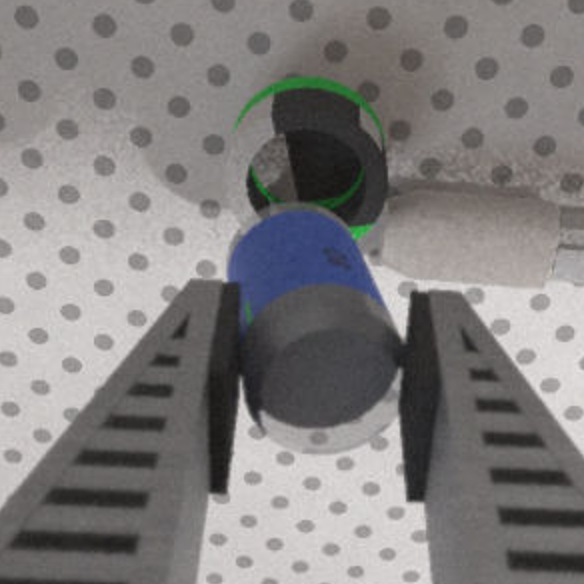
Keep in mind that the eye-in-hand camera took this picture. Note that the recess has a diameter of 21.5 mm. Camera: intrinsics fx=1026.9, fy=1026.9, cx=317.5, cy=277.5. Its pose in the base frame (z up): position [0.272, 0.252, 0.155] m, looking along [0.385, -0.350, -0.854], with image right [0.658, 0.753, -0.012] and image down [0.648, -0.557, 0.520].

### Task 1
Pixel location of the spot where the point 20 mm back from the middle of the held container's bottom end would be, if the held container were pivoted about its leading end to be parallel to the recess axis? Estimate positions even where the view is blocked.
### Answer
[286, 335]

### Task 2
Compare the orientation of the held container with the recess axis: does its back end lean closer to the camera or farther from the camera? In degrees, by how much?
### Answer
9° closer

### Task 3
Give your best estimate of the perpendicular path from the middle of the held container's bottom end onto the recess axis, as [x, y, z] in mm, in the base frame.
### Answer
[2.6, -0.1, 0.0]

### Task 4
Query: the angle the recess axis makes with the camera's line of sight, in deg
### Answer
26

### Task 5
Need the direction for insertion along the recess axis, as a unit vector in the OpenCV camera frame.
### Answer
[0.01, -0.52, 0.85]

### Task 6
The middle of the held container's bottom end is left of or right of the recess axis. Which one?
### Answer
Left

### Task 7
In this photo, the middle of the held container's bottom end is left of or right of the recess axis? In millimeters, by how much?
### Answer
1.8 mm left

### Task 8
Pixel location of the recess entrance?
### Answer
[306, 185]

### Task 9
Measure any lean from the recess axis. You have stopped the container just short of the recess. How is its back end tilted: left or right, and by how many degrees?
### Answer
Right, 8°

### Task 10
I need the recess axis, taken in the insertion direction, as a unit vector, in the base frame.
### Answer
[0.00, 0.00, -1.00]

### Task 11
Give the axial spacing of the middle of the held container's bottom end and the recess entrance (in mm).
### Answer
30.0

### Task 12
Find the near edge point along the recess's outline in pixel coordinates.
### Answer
[309, 129]

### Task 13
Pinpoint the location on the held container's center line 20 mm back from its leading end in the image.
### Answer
[308, 316]

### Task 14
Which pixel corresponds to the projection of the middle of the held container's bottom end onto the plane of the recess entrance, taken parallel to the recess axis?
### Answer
[297, 174]

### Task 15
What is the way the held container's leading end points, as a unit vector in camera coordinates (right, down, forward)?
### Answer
[-0.14, -0.39, 0.91]

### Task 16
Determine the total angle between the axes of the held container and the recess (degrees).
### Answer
12
